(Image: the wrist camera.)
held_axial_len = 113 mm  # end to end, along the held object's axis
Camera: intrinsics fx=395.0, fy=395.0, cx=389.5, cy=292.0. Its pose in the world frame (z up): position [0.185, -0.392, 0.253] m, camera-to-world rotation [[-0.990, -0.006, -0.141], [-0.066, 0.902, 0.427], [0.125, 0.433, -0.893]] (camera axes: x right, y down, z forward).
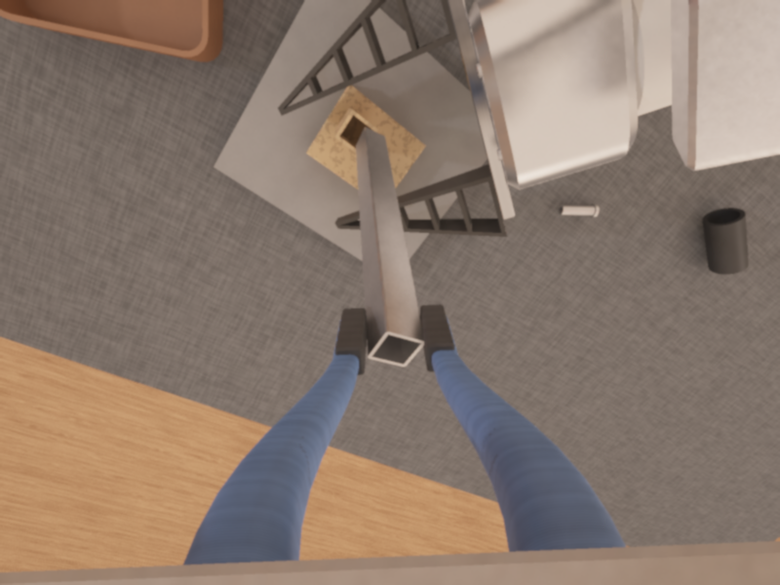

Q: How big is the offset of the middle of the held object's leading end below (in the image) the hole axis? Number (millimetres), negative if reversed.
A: 3.4
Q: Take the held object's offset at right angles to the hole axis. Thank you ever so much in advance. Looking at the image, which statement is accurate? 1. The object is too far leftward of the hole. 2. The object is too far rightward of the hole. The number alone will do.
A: 2
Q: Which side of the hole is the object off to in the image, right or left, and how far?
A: Right, 5.7 mm
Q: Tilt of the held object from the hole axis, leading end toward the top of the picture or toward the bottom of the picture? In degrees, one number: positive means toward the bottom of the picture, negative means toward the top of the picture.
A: -18
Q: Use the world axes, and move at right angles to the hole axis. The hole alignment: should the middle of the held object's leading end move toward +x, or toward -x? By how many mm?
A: 6.0 mm +x
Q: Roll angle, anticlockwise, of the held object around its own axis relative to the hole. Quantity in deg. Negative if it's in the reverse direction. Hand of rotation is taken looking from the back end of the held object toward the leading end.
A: 11
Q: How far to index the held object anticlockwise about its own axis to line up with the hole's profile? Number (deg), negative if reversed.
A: -11
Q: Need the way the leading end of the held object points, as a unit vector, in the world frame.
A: [-0.01, -0.31, -0.95]
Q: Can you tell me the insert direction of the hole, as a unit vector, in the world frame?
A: [0.00, 0.00, -1.00]
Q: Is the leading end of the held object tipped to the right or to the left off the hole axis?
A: Right
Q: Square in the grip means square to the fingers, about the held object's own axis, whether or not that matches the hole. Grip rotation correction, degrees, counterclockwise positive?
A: +29°
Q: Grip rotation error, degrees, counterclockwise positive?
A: -29°
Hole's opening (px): (356, 133)
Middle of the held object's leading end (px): (370, 142)
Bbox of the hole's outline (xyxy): [339, 114, 373, 151]
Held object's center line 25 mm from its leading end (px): (373, 169)
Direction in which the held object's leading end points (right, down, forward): [-0.09, -0.69, 0.72]
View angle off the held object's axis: 23 degrees
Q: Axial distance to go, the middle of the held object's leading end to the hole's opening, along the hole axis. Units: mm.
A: Hard to tell from nearly end-on: roughly 0 to 19 mm. A look from the side would settle it.
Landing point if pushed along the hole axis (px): (370, 141)
